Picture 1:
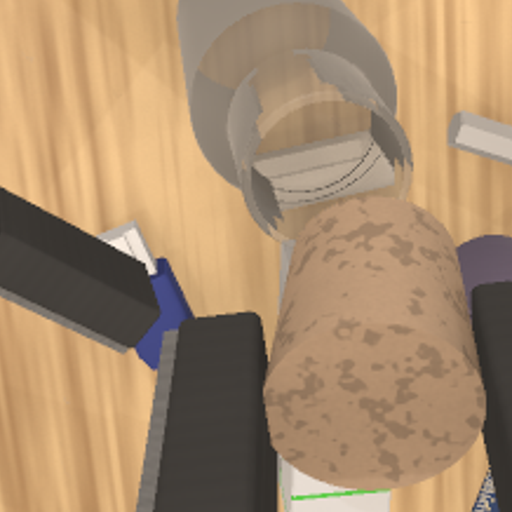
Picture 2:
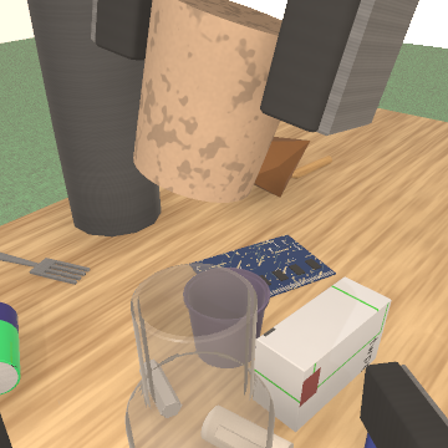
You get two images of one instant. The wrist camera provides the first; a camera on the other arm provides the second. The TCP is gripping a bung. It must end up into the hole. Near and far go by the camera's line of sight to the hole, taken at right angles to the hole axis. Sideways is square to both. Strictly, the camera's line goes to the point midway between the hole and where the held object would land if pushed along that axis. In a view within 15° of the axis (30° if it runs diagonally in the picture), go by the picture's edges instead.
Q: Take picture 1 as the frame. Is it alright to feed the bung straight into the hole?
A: No. Tilt the bung's back end 15.4 deg right and 6.3 deg towards the camera, pivoting on its leading end. Move the bung 3.9 mm towards the camera. Then guide it straight in.
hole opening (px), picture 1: x=329, y=174
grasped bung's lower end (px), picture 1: x=374, y=266
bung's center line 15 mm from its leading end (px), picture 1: x=374, y=335
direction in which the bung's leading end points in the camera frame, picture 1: [-0.05, -0.48, 0.88]
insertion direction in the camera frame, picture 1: [-0.26, -0.28, 0.92]
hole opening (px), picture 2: x=194, y=297
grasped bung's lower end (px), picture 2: x=193, y=171
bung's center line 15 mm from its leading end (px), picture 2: x=214, y=95
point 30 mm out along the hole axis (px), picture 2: x=187, y=175
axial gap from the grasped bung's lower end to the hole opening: 29.2 mm
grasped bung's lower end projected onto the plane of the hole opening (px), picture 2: x=199, y=288
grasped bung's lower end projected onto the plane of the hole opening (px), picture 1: x=339, y=193
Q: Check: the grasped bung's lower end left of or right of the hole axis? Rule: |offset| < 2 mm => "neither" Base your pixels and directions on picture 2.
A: neither
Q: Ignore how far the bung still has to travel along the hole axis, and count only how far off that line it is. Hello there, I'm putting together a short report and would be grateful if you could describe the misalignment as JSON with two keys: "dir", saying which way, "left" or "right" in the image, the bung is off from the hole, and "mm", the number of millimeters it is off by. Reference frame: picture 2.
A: {"dir": "right", "mm": 1.3}
